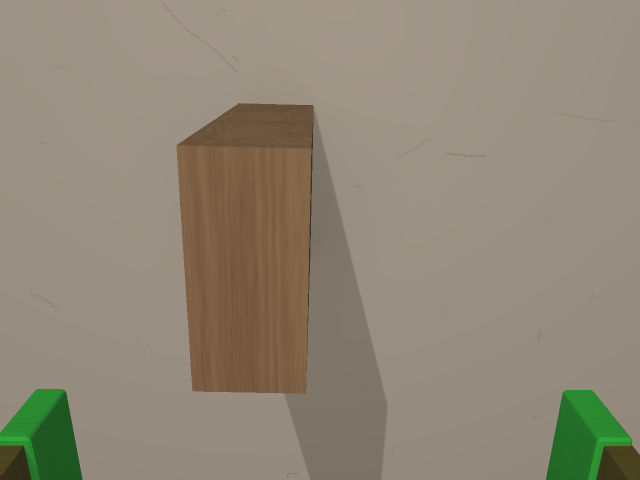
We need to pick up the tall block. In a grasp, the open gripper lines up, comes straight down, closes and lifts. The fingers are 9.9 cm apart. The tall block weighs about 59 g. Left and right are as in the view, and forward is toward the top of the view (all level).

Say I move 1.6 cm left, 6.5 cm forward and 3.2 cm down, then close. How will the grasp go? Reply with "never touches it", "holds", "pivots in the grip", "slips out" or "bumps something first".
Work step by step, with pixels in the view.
Open fingertips: (20, 101) and (466, 104)
Their height above the table: 5.2 cm
Way in: clear.
The fingers overlap it by 2.7 cm from their tips.
Width at the pads: 2.3 cm
Once gripped, the pads press on it head-on.
Weight: about 59 g
Center of mass: (265, 218), 2.5 cm horizontally from the middle of where it's gripped
The pads can hold that.
Answer: holds

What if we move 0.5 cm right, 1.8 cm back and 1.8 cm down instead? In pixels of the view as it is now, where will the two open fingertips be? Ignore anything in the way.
(140, 446) and (531, 446)

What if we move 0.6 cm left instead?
(48, 439) and (524, 439)
